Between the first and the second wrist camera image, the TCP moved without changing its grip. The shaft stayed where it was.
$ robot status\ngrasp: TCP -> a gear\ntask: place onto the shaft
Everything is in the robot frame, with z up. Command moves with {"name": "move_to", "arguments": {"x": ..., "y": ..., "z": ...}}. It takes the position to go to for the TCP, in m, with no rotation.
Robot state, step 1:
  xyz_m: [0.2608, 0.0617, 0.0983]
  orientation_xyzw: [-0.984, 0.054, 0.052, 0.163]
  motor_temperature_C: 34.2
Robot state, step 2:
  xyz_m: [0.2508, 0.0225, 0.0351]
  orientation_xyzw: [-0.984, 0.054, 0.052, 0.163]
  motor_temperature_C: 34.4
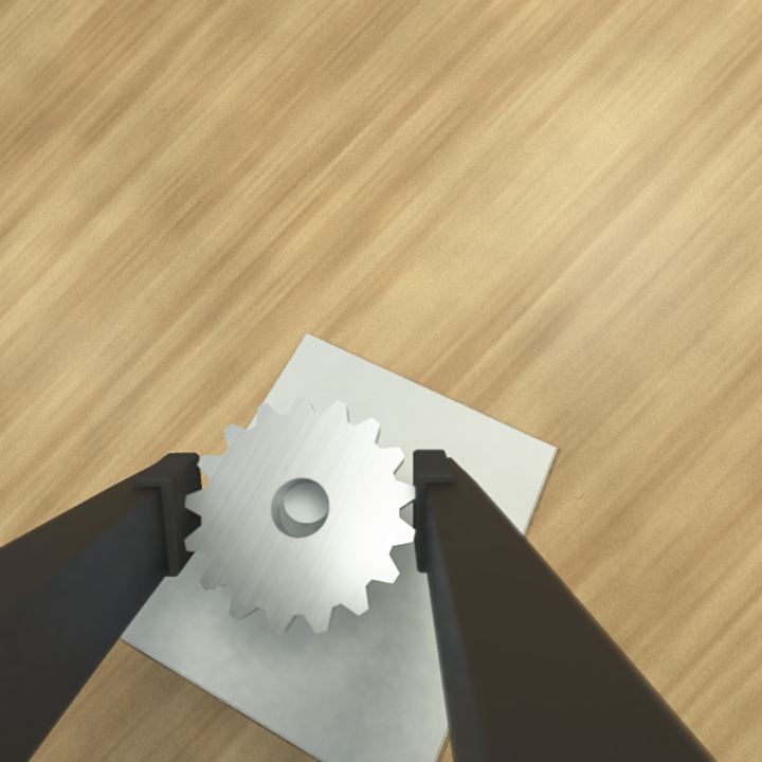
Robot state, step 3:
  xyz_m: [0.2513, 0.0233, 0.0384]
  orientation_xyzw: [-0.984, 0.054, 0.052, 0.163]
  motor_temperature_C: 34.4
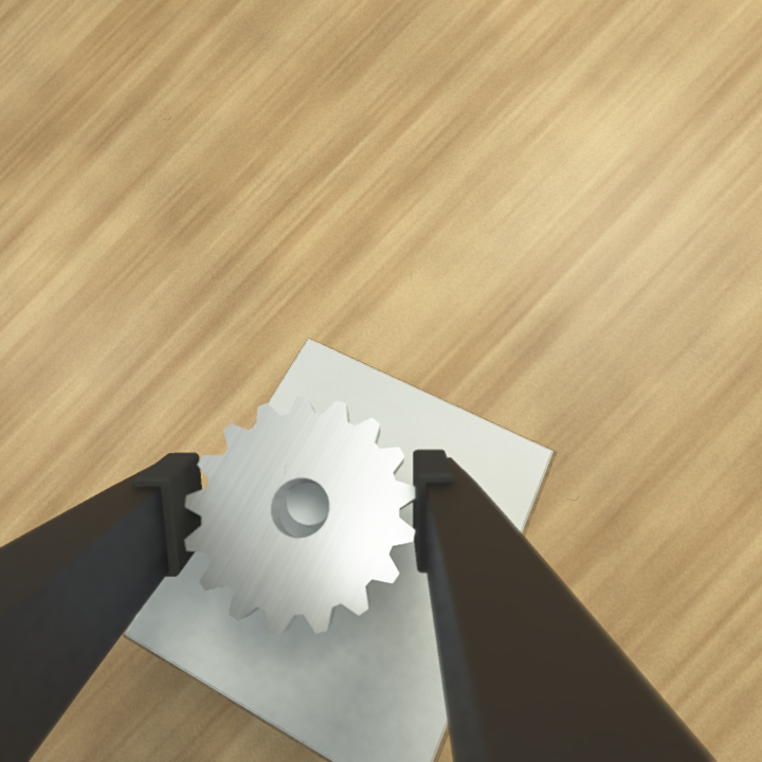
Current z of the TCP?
0.0384
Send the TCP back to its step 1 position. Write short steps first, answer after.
Now at [0.2513, 0.0233, 0.0384]
Move by [0.0095, 0.0384, 0.0599]
x: 0.2513 + 0.0095 = 0.2608
y: 0.0233 + 0.0384 = 0.0617
z: 0.0384 + 0.0599 = 0.0983
Answer: {"name": "move_to", "arguments": {"x": 0.2608, "y": 0.0617, "z": 0.0983}}
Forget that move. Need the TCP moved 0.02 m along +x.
{"name": "move_to", "arguments": {"x": 0.2713, "y": 0.0233, "z": 0.0384}}
